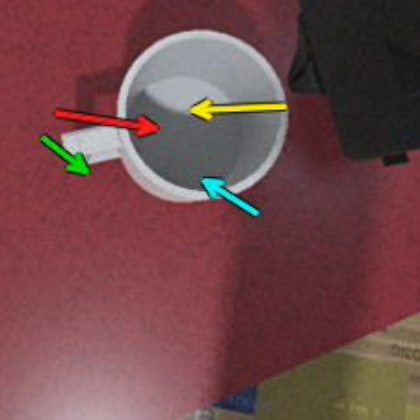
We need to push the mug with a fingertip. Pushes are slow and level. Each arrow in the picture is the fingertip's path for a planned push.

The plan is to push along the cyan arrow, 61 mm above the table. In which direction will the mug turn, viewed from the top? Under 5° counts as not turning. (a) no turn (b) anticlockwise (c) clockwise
c

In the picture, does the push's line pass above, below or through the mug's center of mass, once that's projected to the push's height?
Below it

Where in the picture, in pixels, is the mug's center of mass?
[178, 129]

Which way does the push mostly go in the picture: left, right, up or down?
left

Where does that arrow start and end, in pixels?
From [256, 213] to [205, 181]
